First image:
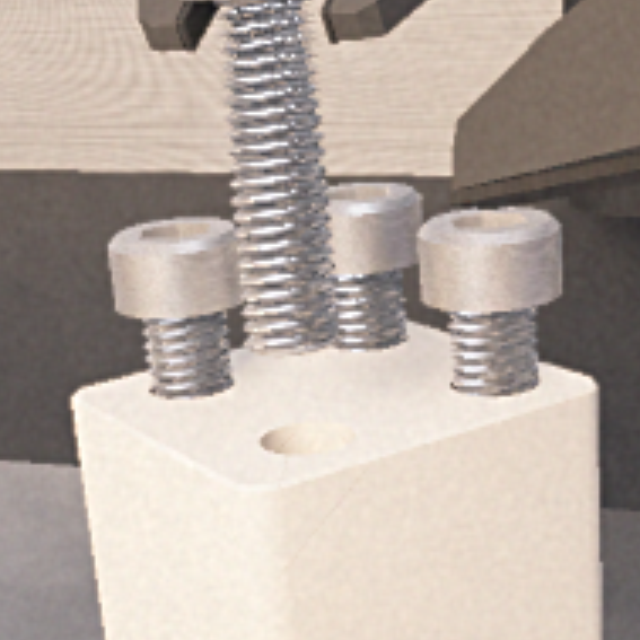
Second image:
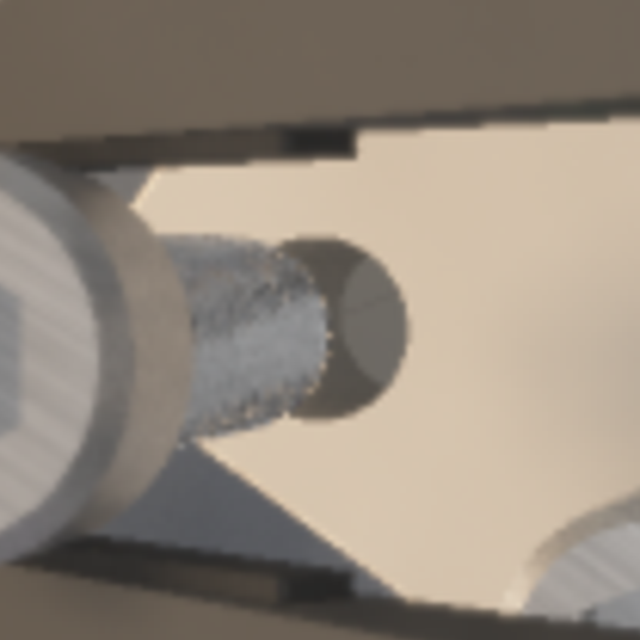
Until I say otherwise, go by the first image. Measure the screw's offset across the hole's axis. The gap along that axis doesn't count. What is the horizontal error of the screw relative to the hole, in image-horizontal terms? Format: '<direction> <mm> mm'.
left 0.9 mm
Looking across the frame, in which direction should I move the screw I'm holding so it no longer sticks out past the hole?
To the right.
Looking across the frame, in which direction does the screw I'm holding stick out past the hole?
To the left.
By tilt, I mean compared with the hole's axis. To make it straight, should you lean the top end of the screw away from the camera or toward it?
toward
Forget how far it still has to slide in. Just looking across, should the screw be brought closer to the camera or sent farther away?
farther away
